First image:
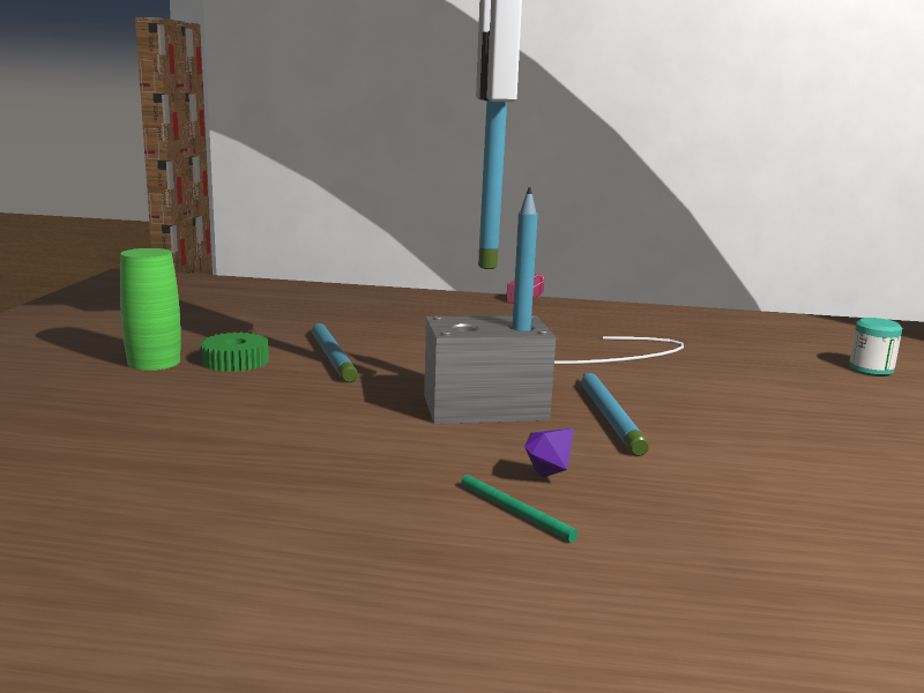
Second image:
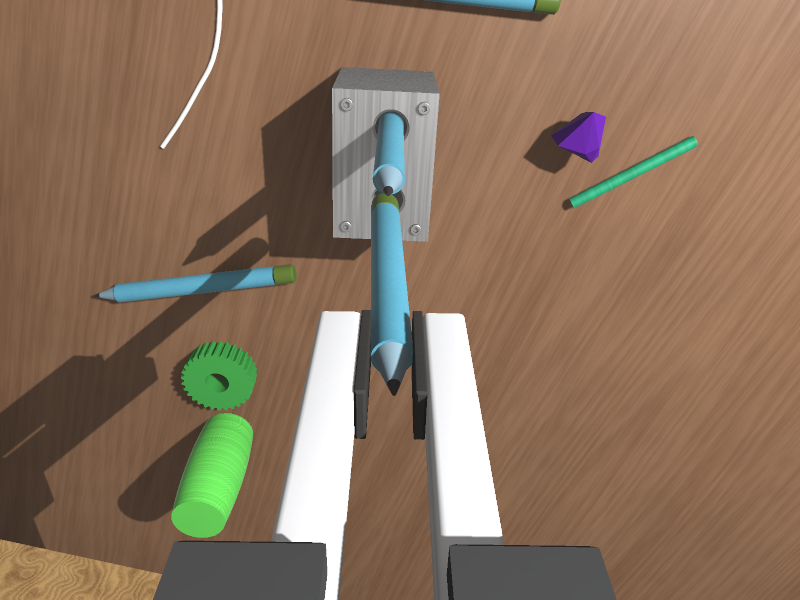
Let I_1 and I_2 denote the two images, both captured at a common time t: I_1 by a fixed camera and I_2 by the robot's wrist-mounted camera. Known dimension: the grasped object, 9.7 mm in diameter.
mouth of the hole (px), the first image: (465, 327)
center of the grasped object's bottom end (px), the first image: (487, 267)
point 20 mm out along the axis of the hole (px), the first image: (466, 289)
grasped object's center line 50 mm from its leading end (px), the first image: (493, 167)
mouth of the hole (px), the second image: (387, 200)
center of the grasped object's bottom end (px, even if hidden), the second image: (384, 204)
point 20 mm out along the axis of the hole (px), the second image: (387, 219)
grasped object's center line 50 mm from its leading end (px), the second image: (388, 269)
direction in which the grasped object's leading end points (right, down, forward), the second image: [-0.04, -0.50, 0.86]
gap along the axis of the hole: 31.3 mm
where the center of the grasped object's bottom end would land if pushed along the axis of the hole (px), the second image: (386, 175)
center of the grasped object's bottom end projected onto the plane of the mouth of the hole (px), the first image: (485, 327)

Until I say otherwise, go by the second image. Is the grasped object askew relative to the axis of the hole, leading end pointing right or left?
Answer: left

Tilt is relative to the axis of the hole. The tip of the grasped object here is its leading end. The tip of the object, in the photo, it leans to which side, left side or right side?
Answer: left

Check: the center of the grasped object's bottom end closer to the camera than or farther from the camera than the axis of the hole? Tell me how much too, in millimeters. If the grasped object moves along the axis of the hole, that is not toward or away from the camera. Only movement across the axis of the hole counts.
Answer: closer, 10.4 mm

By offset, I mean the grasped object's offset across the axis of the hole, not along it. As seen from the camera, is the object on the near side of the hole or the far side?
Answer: near

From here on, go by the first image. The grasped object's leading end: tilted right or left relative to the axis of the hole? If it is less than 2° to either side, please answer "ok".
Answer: ok
